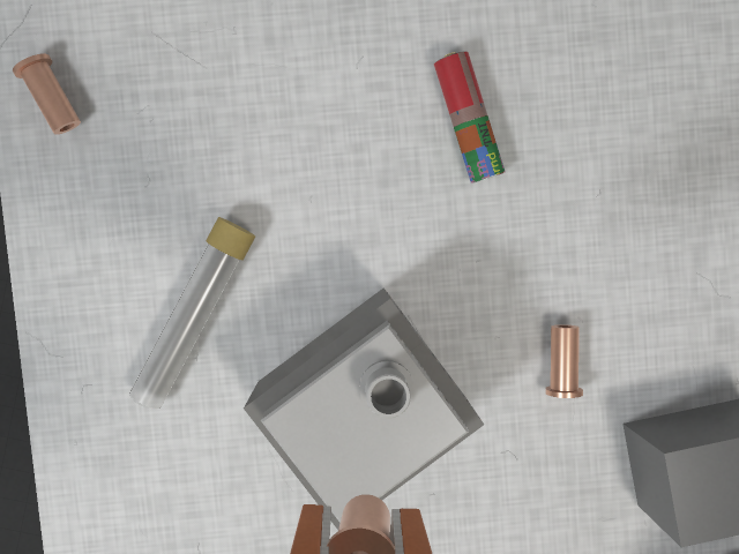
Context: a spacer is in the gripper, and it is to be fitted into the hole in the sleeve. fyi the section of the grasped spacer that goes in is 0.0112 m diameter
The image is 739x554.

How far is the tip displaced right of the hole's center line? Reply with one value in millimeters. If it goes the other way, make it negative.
-9.0

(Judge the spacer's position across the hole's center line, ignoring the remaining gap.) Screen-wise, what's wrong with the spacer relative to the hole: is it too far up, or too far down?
It's too far down on the screen.

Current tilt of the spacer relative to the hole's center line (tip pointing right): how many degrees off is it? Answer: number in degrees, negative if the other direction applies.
+4.1

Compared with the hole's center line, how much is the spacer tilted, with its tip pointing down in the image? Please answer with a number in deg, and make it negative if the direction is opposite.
+3.1

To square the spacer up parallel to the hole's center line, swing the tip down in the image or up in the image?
Up
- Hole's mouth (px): (388, 396)
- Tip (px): (366, 518)
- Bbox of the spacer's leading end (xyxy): [341, 494, 390, 542]
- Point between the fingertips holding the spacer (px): (359, 536)
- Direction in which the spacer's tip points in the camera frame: [0.04, -0.02, 1.00]

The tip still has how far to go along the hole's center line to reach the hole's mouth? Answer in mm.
Can't tell exactly when looking along the axis: probably 56 to 81 mm. A side view would help.
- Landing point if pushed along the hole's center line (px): (360, 435)
